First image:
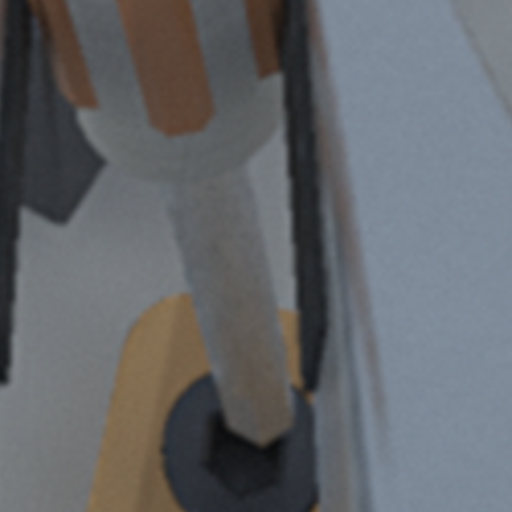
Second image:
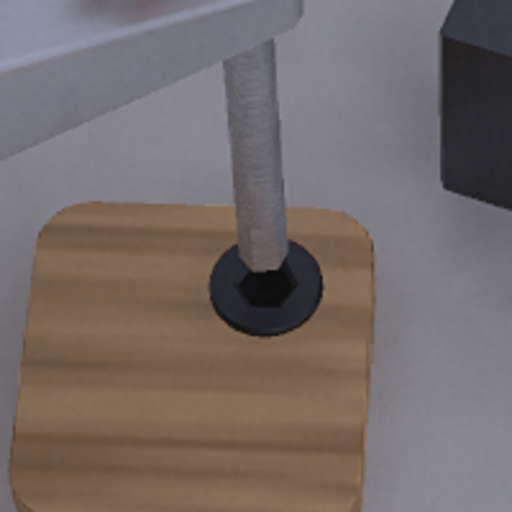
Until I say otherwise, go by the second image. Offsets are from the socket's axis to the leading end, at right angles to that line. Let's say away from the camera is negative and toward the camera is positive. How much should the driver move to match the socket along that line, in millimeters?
-1.1 mm

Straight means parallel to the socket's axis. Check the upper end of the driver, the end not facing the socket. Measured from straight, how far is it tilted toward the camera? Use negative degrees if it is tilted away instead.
-9°

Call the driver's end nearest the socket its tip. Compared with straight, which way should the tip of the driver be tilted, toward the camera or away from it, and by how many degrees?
Away from the camera, 9°

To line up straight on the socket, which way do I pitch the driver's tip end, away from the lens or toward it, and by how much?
Away from the lens, 9°

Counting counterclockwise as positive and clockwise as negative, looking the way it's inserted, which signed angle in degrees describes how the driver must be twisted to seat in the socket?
-11°
